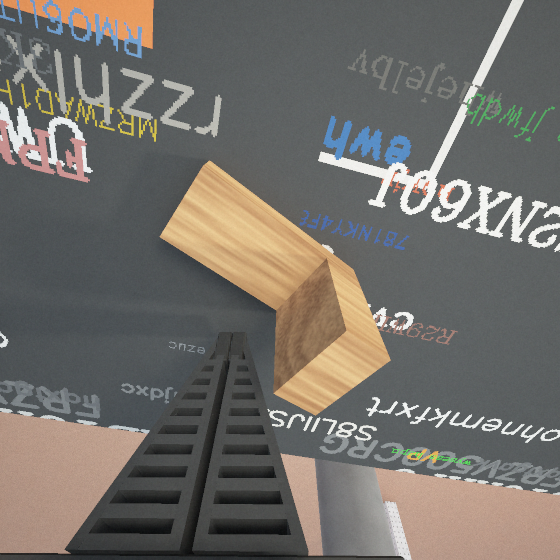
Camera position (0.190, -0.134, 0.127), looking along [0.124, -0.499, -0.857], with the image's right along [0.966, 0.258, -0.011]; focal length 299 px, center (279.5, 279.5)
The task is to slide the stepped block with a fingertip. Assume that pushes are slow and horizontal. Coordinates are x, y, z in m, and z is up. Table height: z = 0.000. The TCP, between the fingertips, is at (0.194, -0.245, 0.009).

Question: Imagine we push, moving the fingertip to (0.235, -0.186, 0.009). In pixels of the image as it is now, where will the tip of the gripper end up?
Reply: (349, 262)

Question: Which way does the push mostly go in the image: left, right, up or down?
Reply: right

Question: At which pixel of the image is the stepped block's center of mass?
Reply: (290, 289)

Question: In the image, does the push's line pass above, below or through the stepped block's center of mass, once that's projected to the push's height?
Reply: Below it

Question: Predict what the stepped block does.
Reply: It slides, and turns counterclockwise by about 55° (seen from above).
